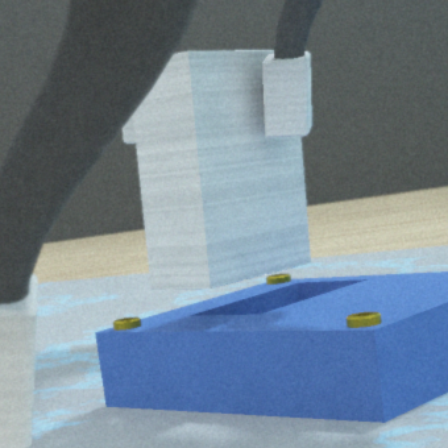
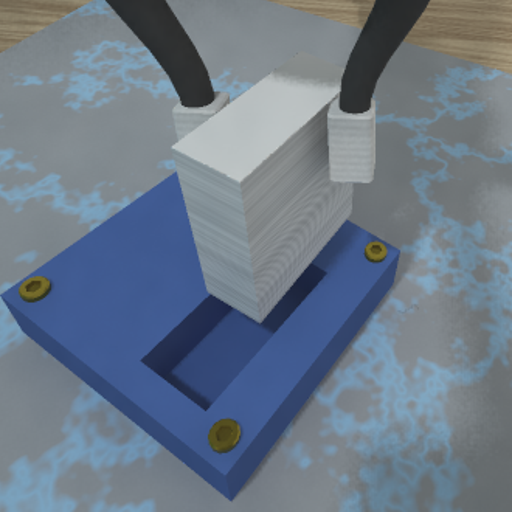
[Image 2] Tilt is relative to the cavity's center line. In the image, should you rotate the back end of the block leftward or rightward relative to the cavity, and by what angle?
Rightward, 2.2°

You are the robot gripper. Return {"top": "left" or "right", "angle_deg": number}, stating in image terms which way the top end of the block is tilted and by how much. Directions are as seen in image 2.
{"top": "left", "angle_deg": 2.2}

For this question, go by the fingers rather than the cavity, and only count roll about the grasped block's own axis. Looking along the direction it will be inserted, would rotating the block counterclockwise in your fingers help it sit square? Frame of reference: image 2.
Yes

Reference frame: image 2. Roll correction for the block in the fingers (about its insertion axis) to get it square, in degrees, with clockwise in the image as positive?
-26.7°

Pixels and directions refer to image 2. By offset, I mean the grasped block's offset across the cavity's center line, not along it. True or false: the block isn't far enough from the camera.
False

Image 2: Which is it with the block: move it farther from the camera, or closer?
Move it closer to the camera, 12.5 mm.

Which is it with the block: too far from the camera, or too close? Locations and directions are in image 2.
Too far from the camera, 12.5 mm.

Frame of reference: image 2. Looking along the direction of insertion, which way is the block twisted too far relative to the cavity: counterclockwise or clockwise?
counterclockwise

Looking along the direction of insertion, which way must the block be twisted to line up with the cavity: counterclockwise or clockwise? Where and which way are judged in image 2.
clockwise

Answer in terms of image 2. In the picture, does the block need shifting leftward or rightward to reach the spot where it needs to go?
It needs shifting leftward.

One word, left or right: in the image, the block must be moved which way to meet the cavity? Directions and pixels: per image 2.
left
